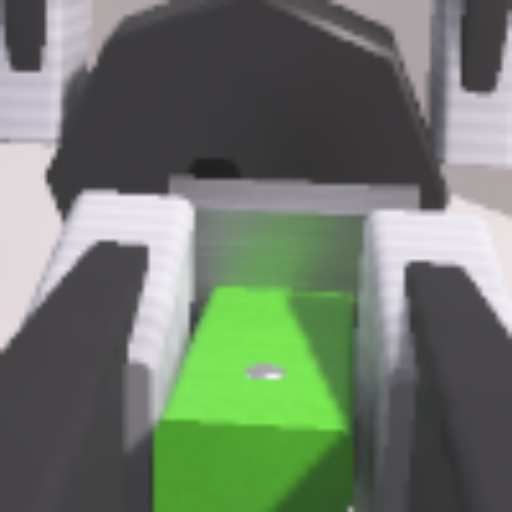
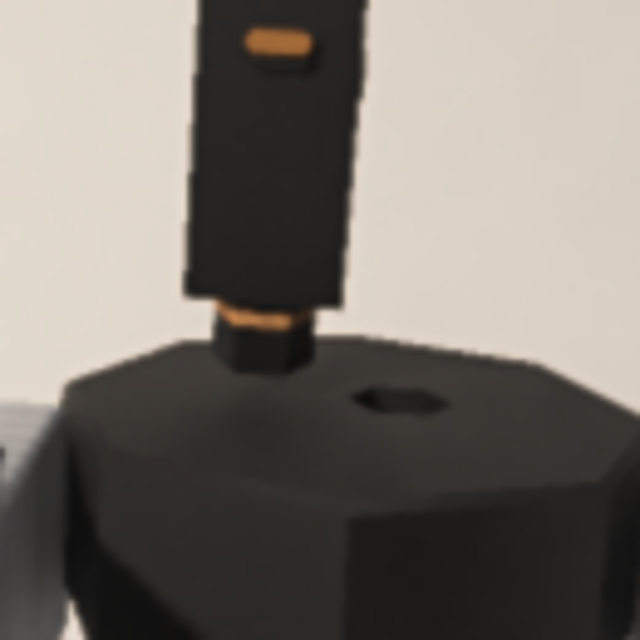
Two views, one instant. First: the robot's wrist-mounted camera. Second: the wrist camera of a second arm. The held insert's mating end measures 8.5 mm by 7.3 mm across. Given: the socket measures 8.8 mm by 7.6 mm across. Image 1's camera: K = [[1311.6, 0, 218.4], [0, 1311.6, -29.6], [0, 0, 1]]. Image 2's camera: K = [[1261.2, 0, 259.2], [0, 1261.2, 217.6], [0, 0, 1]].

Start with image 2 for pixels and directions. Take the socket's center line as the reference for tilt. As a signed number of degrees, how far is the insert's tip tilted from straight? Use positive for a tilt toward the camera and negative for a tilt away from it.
-6°
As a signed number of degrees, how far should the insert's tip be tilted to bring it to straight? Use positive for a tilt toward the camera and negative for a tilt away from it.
+6°
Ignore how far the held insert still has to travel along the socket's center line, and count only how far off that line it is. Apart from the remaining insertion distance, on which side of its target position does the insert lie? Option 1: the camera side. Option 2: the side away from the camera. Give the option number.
2
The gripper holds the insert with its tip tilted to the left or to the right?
The tip is tilted to the left.
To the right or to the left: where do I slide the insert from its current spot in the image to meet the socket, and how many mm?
To the right, 11 mm
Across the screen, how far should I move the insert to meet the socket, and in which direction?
11 mm to the right
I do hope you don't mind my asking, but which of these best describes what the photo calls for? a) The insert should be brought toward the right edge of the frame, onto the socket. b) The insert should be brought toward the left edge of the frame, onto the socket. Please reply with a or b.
a
